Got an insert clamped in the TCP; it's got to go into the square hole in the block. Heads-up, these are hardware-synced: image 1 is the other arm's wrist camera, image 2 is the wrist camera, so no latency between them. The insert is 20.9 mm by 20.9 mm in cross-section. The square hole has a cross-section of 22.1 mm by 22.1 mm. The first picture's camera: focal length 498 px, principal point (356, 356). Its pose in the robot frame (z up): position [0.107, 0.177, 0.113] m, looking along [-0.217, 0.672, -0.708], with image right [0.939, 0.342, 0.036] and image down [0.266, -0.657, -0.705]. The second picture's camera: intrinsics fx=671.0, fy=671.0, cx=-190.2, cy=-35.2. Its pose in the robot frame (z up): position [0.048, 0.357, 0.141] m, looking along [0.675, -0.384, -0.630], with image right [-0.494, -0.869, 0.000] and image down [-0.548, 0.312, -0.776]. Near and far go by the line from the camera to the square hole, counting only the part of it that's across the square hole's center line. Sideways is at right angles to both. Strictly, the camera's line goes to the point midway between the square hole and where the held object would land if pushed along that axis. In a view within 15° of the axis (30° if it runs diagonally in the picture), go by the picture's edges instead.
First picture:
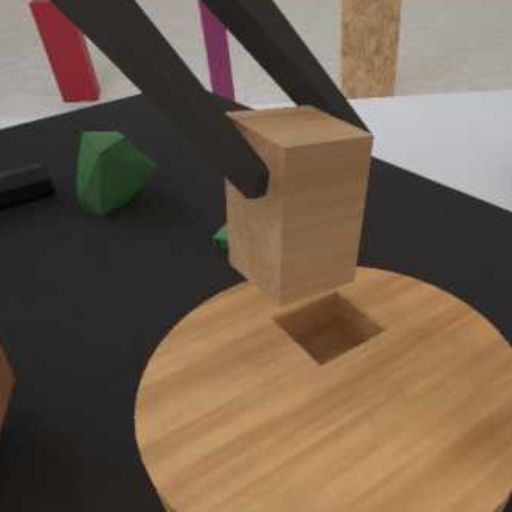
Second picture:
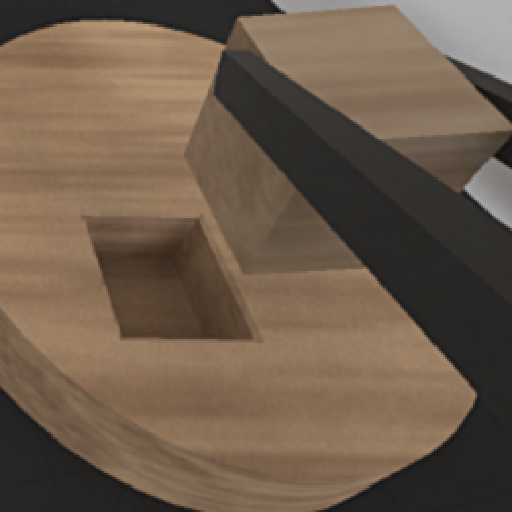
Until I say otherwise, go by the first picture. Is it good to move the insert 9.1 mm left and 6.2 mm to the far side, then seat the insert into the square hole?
No. That move goes the wrong way. Tilt the insert's tail end 5 deg left and 5 deg to the near side, pivoting on its lower end. Shift the insert 9.1 mm right and 6.2 mm to the far side. Then push it straight in.
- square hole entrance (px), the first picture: (329, 323)
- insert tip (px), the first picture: (291, 272)
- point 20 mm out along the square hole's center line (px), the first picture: (329, 262)
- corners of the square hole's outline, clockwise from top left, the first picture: (273, 318), (336, 289), (385, 328), (321, 363)
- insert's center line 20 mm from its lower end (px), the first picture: (295, 189)
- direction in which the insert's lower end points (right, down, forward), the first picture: [-0.12, 0.76, 0.64]
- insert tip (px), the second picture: (279, 206)
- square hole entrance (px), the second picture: (164, 271)
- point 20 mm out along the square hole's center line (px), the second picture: (205, 210)
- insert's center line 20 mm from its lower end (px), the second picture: (325, 129)
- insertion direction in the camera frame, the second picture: [0.00, 0.78, 0.63]
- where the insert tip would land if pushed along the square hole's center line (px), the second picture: (225, 272)
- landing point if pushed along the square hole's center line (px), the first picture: (296, 339)
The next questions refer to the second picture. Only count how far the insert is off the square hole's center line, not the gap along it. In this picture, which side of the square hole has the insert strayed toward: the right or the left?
It has strayed toward the right.
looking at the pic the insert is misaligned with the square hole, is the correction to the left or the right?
to the left
